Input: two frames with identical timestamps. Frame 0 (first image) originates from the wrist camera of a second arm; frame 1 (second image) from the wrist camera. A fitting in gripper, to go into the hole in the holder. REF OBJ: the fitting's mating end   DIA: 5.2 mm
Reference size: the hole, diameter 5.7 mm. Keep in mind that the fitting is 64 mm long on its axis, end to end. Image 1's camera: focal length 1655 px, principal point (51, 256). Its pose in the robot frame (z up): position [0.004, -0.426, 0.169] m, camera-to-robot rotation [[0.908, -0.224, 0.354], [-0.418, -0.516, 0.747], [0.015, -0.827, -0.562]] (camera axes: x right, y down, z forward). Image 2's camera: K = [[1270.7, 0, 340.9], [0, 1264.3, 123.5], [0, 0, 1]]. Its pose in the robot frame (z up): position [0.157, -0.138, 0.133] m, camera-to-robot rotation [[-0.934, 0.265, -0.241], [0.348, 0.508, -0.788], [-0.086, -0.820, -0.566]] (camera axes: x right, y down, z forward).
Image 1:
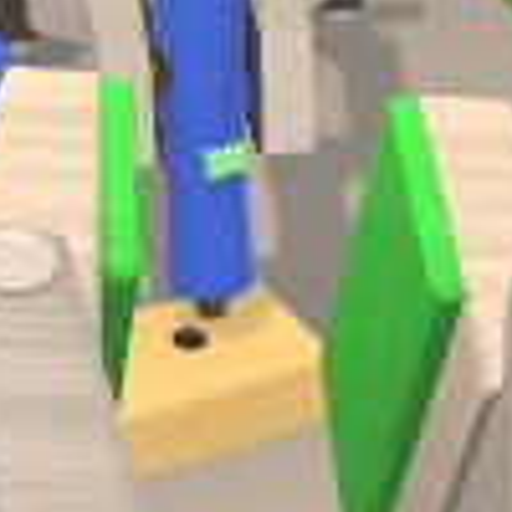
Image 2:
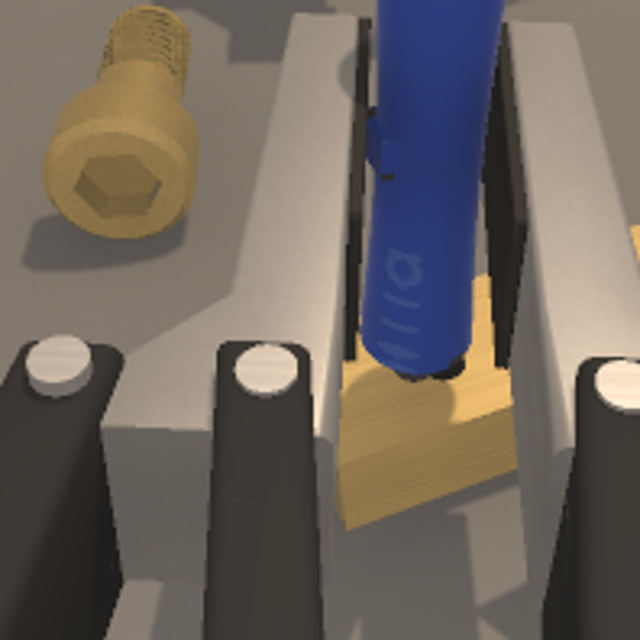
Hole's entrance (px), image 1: (189, 339)
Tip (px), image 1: (212, 311)
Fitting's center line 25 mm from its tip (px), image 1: (205, 173)
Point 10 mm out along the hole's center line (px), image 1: (193, 287)
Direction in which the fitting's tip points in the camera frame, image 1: [0.09, 0.84, 0.53]
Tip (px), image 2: (412, 367)
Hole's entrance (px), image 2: (443, 363)
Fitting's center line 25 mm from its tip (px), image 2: (424, 219)
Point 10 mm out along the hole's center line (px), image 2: (440, 307)
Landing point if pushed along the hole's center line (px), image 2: (414, 383)
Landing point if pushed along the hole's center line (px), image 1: (211, 326)

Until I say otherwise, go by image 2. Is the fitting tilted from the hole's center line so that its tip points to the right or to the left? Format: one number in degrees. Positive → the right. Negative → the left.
-5.9

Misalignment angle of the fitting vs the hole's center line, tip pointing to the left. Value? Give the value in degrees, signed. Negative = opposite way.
+5.9

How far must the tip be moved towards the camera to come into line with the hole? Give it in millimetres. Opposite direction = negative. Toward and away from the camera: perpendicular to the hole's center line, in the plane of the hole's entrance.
-3.2

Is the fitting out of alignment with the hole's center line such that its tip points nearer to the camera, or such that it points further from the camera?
Further

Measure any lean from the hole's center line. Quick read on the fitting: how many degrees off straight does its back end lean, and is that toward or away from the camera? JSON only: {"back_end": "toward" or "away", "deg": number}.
{"back_end": "toward", "deg": 2.3}
